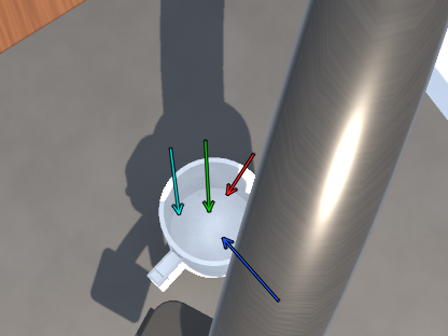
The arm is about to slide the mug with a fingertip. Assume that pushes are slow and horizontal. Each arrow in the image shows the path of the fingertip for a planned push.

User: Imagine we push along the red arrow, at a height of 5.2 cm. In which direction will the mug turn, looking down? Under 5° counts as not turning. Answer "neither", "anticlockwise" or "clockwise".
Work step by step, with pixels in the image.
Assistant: The push goes from [253, 154] to [227, 194].
In the image, it goes mostly down.
The center of mass is at [209, 228].
The push's line passes through the center of mass.
Pushing down, through the center of mass, slides it with almost no turn.
Answer: neither
